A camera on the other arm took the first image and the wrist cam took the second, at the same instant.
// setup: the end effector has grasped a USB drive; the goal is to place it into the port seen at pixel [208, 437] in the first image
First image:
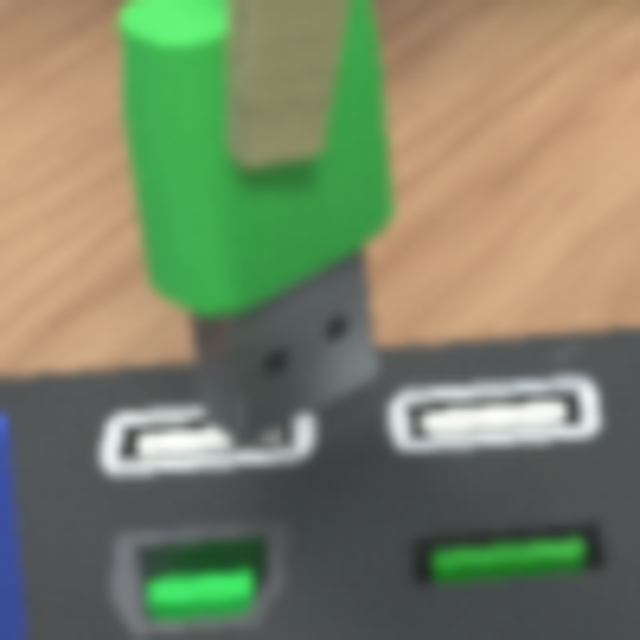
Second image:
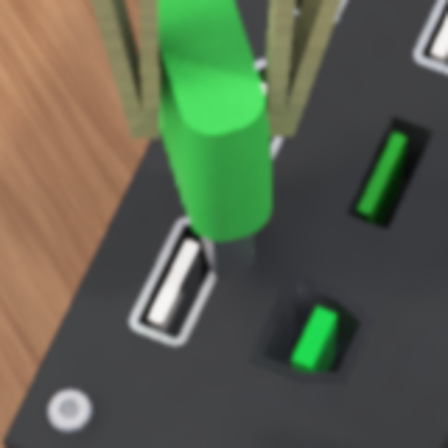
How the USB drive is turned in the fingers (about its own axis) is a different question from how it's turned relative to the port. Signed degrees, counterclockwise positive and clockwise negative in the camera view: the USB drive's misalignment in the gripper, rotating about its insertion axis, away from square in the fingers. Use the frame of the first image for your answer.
15°
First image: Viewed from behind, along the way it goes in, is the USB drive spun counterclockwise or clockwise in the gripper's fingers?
counterclockwise
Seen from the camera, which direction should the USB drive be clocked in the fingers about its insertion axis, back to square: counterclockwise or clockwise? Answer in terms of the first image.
clockwise
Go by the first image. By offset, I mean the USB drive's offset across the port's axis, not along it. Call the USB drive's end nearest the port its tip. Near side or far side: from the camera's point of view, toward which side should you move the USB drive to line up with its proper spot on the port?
Far side
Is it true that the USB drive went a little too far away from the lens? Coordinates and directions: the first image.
No
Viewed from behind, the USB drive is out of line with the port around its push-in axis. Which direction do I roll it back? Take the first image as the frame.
Clockwise
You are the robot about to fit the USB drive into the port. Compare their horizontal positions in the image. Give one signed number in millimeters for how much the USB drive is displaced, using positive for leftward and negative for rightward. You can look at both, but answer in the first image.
-6.0 mm
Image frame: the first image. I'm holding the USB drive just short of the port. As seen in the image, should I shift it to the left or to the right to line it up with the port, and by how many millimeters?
To the left, 6.0 mm
